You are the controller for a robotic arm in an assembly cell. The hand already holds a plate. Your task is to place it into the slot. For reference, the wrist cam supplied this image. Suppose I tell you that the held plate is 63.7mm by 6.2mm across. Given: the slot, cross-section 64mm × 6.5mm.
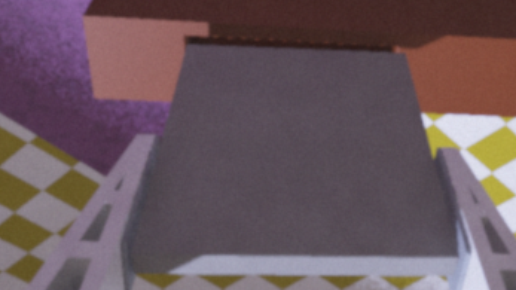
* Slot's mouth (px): (292, 50)
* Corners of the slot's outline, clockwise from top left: (185, 36), (397, 47), (394, 64), (186, 53)
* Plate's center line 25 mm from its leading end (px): (297, 122)
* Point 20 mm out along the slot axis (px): (290, 99)
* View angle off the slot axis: 41°
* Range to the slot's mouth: 17.5 cm
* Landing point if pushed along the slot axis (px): (297, 43)
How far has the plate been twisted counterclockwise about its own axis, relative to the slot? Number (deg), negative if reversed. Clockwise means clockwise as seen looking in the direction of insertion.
0
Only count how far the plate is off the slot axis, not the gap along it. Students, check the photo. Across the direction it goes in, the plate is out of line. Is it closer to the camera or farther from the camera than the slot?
Closer
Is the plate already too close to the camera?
Yes
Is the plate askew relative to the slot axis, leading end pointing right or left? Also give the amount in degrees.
1° left
